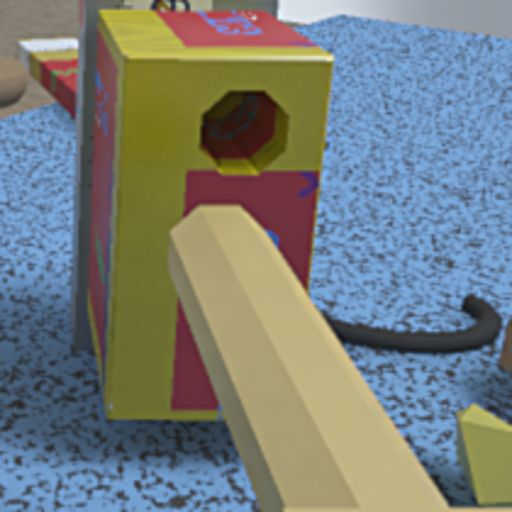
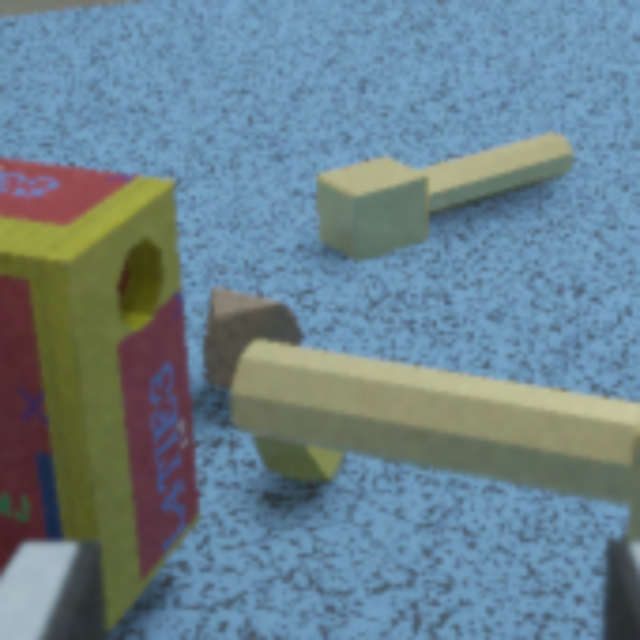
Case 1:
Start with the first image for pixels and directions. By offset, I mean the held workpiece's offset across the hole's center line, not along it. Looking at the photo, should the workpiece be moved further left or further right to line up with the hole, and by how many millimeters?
Further right, 10.5 mm
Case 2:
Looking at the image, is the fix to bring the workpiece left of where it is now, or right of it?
The fix is to bring it right.
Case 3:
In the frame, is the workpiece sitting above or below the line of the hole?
Below
